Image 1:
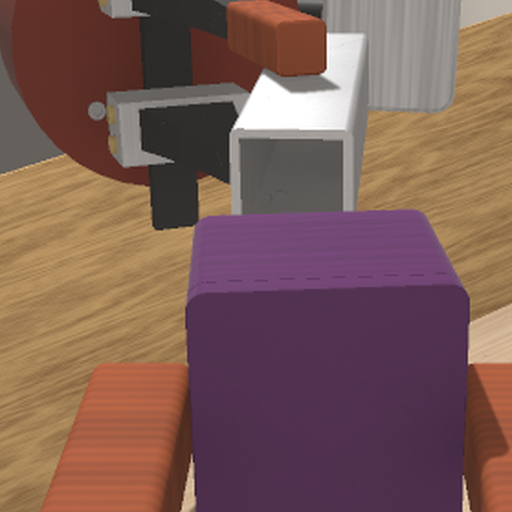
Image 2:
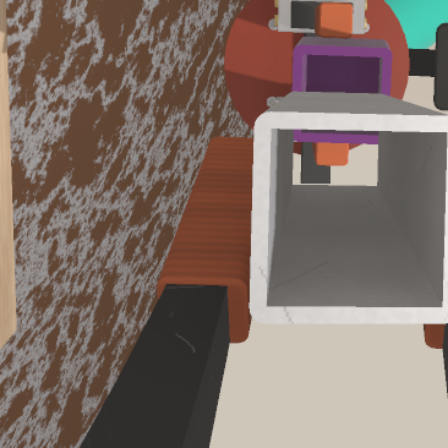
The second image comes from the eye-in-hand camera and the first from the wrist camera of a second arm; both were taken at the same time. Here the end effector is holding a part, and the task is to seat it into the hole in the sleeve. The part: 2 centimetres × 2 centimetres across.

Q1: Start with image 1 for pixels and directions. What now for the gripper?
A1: Swing the part's back end 9° left, pivoting on its tip. Then slide it straight in.

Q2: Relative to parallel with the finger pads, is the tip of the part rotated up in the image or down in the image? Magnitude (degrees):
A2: 3° down

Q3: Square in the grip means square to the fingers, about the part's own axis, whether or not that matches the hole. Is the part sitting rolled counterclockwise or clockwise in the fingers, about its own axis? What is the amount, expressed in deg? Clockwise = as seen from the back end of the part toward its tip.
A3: 1° counterclockwise
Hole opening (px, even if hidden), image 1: (313, 321)
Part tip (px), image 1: (291, 188)
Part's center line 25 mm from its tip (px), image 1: (304, 144)
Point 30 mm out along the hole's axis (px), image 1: (299, 239)
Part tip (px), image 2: (336, 142)
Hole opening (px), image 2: (341, 95)
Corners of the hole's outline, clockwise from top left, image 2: (302, 54), (382, 57), (379, 135), (300, 132)
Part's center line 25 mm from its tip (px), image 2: (340, 156)
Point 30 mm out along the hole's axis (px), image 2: (338, 117)
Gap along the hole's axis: 56.1 mm
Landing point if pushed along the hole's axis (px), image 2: (341, 94)
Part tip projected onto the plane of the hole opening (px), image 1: (314, 321)
